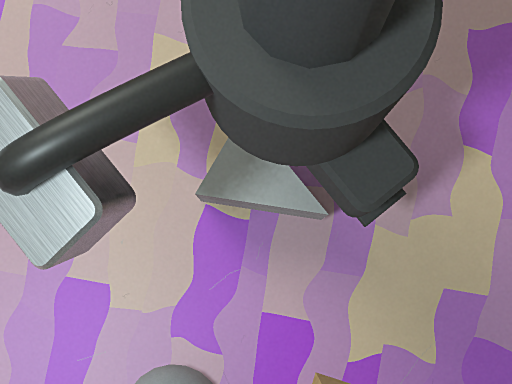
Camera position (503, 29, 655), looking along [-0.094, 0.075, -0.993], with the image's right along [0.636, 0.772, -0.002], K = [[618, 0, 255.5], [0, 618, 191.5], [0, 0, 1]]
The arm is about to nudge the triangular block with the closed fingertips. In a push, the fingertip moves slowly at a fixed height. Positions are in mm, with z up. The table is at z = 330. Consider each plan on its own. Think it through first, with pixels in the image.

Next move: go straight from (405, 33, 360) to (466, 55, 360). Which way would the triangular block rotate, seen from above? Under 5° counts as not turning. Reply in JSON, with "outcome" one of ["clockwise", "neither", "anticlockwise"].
Center of mass: (255, 177)
Path: (134, 105) to (250, 171)
The line of the push goes through the center of mass.
That leaves almost no lever to turn it.
Answer: {"outcome": "neither"}

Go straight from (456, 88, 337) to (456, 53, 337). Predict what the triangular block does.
Center of mass: (255, 177)
Path: (286, 125) to (234, 165)
Looking along the push, its line passes 13 mm right of the center of mass.
Pushing on the right turns it counterclockwise.
Answer: It slides, and turns counterclockwise by about 30° (seen from above).

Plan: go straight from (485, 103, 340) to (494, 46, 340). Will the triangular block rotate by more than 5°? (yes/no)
Center of mass: (255, 177)
Path: (343, 147) to (271, 230)
Looking along the push, its line passes 23 mm left of the center of mass.
Pushing on the left turns it clockwise.
Answer: yes

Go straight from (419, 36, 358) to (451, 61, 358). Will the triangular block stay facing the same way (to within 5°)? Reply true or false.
Center of mass: (255, 177)
Path: (158, 124) to (239, 142)
Looking along the push, its line passes 14 mm left of the center of mass.
Pushing on the left turns it clockwise.
Answer: false
